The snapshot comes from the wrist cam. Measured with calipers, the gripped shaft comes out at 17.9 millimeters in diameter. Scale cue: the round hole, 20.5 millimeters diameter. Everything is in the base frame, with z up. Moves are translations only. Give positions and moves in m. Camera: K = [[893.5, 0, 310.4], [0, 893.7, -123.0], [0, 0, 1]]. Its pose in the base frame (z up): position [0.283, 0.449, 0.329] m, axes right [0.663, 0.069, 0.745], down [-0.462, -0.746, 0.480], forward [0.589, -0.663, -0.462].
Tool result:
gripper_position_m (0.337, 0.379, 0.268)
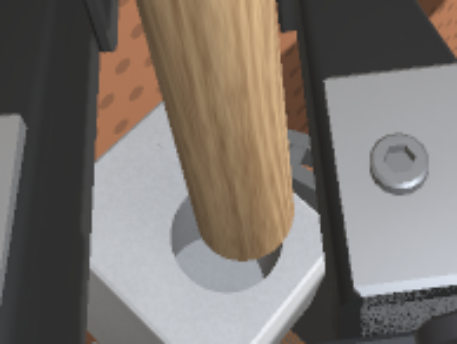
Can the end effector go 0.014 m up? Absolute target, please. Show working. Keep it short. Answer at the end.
Now at (0.337, 0.379, 0.268)
Move by (0.000, 0.000, 0.014)
x: 0.337 + 0.000 = 0.337
y: 0.379 + 0.000 = 0.379
z: 0.268 + 0.014 = 0.282
Answer: (0.337, 0.379, 0.282)

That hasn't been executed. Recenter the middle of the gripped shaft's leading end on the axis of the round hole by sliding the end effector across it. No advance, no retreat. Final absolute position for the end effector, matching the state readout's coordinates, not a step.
(0.332, 0.379, 0.268)
